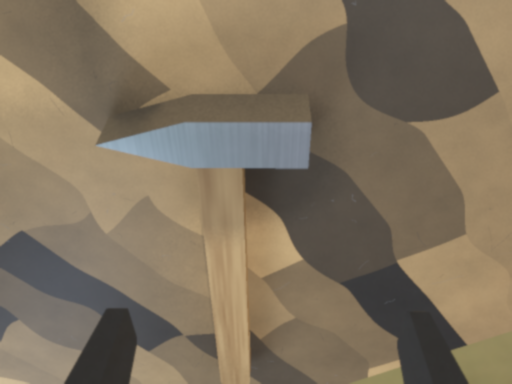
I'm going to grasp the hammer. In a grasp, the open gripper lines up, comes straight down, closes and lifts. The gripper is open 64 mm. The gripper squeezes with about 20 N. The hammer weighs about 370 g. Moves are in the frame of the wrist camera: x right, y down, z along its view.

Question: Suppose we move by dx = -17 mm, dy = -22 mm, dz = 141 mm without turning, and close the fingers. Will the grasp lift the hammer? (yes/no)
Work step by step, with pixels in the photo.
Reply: Open fingertips: [169, 208] and [288, 209]
Their height above the table: 5 mm
Way in: clear.
The fingers overlap it by 13 mm from their tips.
Width at the pads: 21 mm
Once gripped, the pads press on it head-on.
Weight: about 370 g
Center of mass: [225, 156], 39 mm horizontally from the middle of where it's gripped
The pads can hold that.
Answer: yes
